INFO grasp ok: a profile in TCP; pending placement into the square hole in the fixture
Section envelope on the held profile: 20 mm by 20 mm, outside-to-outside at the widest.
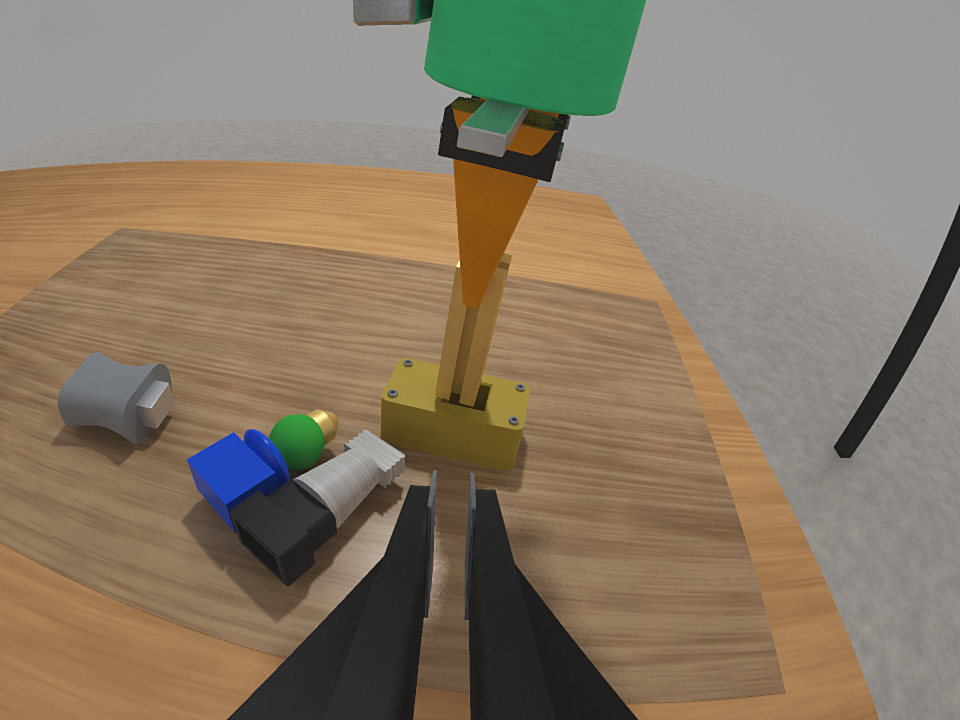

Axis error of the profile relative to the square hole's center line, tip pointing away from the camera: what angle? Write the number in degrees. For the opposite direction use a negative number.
7
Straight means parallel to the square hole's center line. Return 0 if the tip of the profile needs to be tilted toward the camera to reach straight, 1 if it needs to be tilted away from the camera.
0
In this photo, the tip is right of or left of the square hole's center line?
left
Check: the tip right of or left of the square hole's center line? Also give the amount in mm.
left, 5.0 mm
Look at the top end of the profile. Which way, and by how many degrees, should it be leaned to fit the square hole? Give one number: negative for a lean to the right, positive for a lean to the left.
+2°
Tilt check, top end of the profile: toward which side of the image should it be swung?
Left
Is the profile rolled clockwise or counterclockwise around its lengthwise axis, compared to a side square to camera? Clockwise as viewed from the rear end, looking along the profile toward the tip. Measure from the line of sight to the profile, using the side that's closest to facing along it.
clockwise
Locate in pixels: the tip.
[458, 387]
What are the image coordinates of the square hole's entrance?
[467, 392]
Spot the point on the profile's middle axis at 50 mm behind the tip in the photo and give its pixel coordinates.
[474, 310]
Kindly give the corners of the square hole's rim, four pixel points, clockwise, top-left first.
[452, 376], [491, 385], [484, 409], [443, 400]
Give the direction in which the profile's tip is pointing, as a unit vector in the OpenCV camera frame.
[-0.17, 0.72, 0.67]
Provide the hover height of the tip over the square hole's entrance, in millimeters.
3.3 mm
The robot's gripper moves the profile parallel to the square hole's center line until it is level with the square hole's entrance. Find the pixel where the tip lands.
[458, 392]
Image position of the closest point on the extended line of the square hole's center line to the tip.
[468, 387]
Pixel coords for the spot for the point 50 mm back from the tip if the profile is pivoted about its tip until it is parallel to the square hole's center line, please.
[471, 302]
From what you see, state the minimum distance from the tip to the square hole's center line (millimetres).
5.1 mm
